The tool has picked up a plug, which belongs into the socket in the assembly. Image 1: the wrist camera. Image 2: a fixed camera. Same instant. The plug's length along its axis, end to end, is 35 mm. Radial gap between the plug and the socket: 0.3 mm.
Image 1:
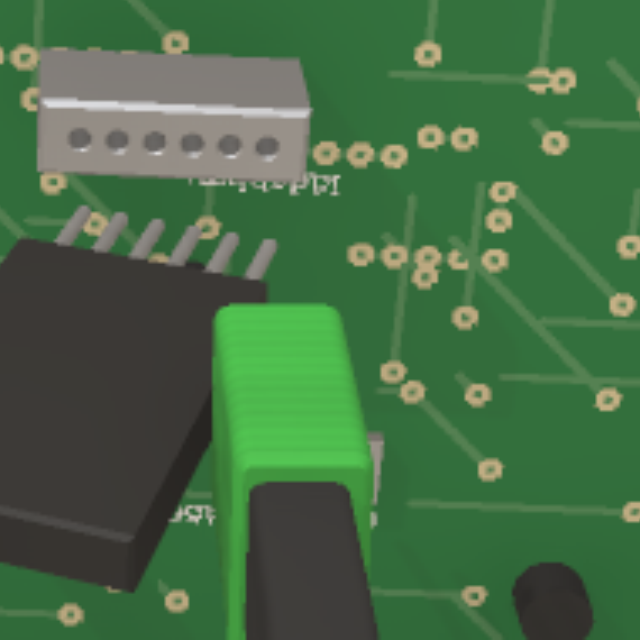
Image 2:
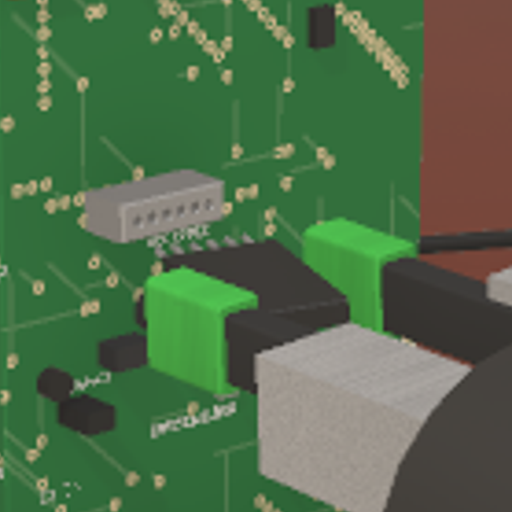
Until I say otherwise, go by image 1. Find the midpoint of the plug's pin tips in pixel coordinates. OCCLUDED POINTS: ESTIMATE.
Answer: (176, 228)
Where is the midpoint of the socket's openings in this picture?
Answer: (173, 144)
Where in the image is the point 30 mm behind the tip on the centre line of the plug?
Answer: (16, 484)
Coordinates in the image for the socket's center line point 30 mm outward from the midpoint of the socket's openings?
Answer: (202, 400)
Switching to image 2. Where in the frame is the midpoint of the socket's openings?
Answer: (174, 212)
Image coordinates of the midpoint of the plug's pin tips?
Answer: (201, 244)
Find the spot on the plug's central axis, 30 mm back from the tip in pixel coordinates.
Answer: (278, 310)
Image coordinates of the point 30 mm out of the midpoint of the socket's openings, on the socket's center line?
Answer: (317, 264)
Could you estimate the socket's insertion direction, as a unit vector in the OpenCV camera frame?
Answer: [-0.67, -0.27, 0.69]
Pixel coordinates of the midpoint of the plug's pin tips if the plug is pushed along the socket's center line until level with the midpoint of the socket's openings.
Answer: (174, 234)
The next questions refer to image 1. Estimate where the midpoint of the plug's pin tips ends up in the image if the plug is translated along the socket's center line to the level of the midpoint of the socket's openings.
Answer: (171, 185)
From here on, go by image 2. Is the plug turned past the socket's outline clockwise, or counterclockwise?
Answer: counterclockwise
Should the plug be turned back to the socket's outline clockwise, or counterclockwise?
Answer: clockwise
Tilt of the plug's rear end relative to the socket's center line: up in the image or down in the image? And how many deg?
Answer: Down, 9 degrees
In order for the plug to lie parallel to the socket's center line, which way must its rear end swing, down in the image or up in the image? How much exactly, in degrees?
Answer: Up, 9 degrees
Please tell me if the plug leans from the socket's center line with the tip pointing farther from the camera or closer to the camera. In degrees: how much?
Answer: Farther, 18 degrees
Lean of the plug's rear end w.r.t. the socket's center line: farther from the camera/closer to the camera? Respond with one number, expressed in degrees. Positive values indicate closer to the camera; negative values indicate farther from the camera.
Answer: 18
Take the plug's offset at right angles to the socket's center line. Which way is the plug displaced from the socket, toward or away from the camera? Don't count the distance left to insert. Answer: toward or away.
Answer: away
